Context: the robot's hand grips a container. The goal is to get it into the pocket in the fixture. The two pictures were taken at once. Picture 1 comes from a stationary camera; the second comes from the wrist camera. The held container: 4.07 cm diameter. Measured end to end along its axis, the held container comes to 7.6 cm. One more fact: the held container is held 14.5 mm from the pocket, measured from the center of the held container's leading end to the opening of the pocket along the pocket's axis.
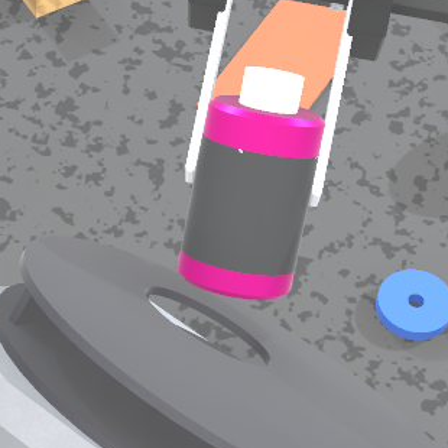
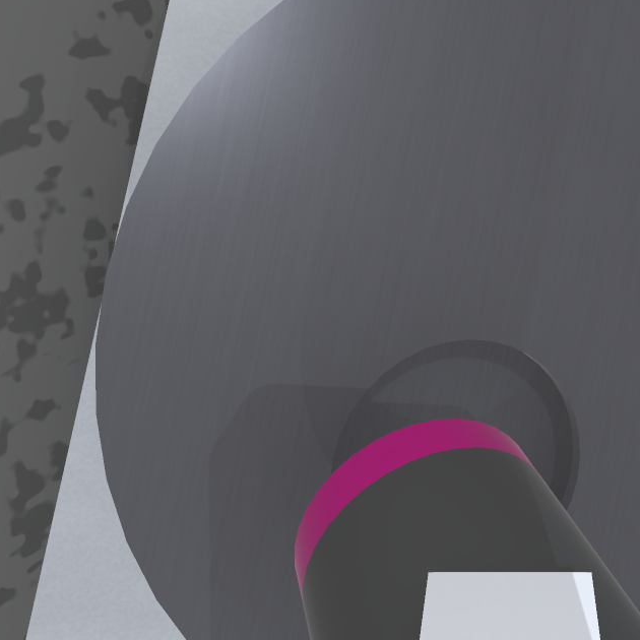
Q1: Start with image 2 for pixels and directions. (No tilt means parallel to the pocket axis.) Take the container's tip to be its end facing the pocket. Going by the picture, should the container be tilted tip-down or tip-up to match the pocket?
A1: tip-down
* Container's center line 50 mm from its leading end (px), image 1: (260, 146)
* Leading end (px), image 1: (232, 283)
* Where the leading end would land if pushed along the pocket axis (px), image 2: (399, 484)
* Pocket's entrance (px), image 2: (463, 469)
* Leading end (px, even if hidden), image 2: (417, 516)
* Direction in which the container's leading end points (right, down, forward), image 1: [-0.16, 0.95, 0.28]

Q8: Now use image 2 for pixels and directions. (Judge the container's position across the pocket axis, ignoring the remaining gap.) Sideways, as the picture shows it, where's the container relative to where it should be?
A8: Too far left

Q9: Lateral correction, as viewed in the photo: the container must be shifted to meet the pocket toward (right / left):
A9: Right
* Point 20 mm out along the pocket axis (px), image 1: (237, 277)

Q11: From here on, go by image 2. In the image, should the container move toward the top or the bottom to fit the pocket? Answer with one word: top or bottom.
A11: top
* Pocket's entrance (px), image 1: (208, 325)
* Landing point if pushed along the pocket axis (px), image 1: (212, 318)
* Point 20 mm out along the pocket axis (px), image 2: (500, 510)

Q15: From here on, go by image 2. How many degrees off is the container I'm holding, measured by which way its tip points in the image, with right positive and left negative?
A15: -5°

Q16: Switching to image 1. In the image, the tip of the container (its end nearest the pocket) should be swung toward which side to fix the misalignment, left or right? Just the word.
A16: left
